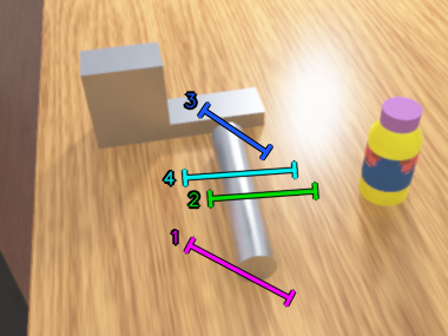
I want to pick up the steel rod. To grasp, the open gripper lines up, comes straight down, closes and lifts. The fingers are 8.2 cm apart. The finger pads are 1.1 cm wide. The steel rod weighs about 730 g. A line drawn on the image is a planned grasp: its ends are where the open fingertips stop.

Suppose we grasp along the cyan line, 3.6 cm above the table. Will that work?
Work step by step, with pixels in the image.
Open fingertips: (185, 177) and (294, 170)
Way in: clear.
Between the pads: nothing. They close 0.7 cm short of it.
Answer: No
